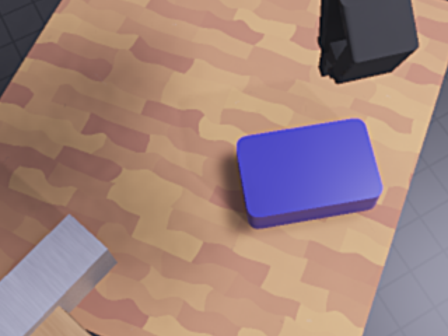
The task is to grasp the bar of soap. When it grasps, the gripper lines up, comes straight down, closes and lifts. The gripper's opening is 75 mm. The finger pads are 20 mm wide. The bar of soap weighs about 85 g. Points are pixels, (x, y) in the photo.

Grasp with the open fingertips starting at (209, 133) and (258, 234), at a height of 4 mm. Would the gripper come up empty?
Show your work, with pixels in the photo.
Way in: clear.
The fingers overlap it by 20 mm from their tips.
They meet a corner or a slope.
That's too steep for friction to hold.
Answer: Yes
